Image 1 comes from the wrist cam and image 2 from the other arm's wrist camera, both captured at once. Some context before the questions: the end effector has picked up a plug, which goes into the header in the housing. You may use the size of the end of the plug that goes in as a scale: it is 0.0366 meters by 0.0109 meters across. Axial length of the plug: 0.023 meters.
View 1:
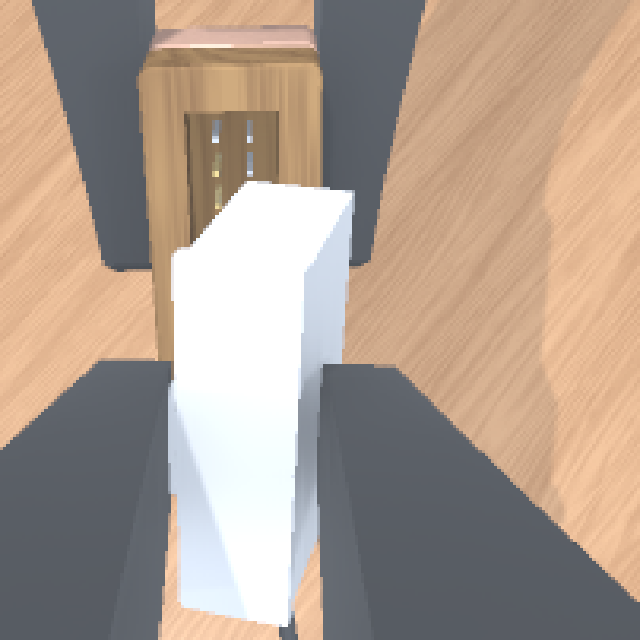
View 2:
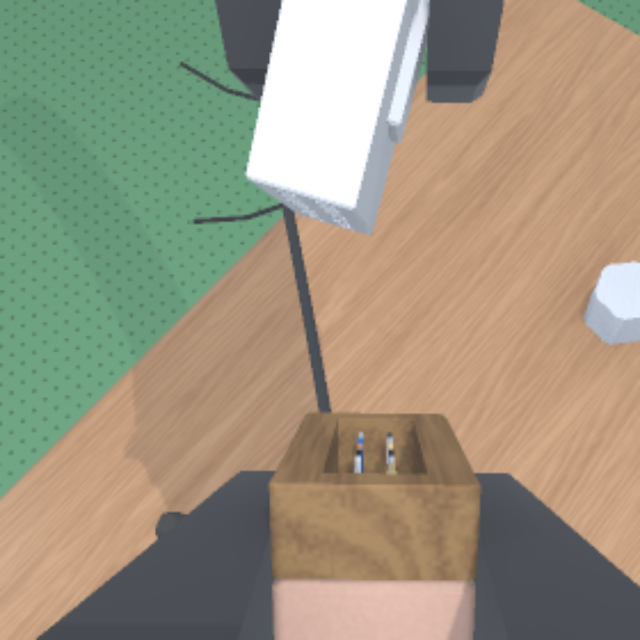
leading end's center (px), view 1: (293, 350)
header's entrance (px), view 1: (235, 258)
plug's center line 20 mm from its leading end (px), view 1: (244, 442)
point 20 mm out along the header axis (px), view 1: (232, 323)
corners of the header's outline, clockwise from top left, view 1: (183, 112), (278, 110), (280, 385), (198, 386)
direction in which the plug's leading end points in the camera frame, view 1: [0.26, -0.53, 0.80]
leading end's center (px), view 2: (320, 212)
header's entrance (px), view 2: (375, 441)
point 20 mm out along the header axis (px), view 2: (377, 277)
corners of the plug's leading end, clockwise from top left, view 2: (245, 178), (354, 210), (371, 236), (296, 213)
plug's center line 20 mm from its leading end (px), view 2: (364, 25)
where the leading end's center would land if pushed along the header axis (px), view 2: (322, 440)
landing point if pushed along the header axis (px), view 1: (288, 256)
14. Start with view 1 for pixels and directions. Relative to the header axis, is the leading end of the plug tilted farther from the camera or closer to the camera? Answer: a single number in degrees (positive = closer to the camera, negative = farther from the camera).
1
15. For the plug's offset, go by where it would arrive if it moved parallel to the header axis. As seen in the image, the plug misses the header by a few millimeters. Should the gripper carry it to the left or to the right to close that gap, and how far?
To the left, 6.8 mm
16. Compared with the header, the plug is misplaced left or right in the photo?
Right
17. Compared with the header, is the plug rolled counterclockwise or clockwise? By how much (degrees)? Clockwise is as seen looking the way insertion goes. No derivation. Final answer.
clockwise, 2°
